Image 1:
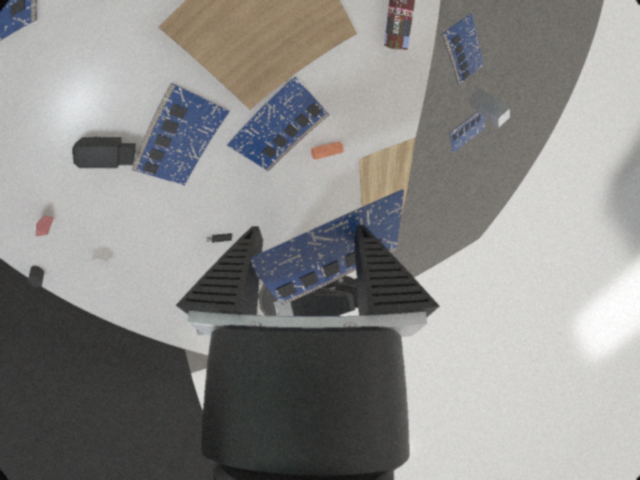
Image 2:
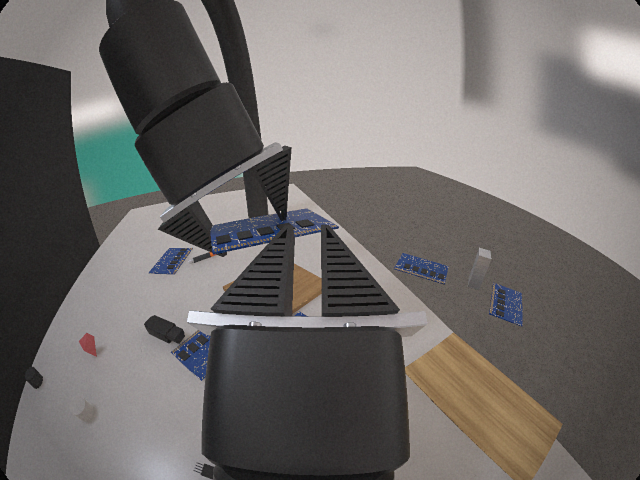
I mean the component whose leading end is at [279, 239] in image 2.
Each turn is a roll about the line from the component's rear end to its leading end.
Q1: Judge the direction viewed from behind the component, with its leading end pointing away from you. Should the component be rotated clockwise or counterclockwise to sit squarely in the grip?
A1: clockwise
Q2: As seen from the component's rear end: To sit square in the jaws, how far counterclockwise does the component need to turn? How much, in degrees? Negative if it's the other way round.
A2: -24
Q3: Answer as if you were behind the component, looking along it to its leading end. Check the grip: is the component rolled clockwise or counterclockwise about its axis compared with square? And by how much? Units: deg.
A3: counterclockwise, 24°
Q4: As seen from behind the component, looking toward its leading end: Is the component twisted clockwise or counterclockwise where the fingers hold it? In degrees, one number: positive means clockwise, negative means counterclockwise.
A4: -24
